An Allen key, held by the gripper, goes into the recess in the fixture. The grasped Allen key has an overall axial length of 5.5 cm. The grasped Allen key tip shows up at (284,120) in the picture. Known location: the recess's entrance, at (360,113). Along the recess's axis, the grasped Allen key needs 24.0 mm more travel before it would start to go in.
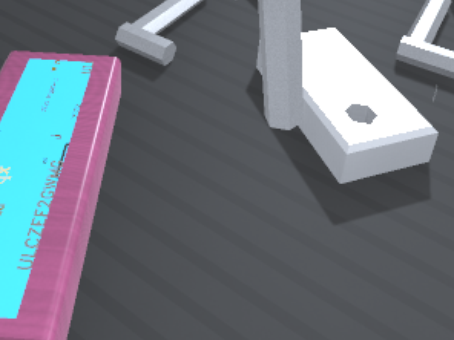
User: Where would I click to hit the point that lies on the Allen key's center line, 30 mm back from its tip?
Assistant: (279,9)

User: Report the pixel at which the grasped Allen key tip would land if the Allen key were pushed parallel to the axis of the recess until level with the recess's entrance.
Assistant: (273,189)

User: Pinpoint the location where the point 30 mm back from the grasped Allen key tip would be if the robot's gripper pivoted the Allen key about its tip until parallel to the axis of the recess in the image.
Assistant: (300,15)

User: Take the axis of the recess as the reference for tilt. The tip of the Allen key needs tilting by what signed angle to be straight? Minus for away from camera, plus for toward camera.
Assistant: -3°

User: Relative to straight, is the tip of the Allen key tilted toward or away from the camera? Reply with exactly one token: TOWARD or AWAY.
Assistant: TOWARD

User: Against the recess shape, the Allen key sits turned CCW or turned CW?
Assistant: CW

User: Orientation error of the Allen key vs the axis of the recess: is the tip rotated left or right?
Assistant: right

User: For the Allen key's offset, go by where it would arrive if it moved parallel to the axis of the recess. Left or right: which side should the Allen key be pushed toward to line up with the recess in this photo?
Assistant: right

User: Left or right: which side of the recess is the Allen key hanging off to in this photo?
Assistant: left

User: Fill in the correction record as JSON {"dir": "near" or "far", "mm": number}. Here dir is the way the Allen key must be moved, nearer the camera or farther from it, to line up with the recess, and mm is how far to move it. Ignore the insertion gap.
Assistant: {"dir": "far", "mm": 39.5}

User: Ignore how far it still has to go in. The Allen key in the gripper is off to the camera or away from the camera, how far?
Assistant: To the camera, 39.5 mm.
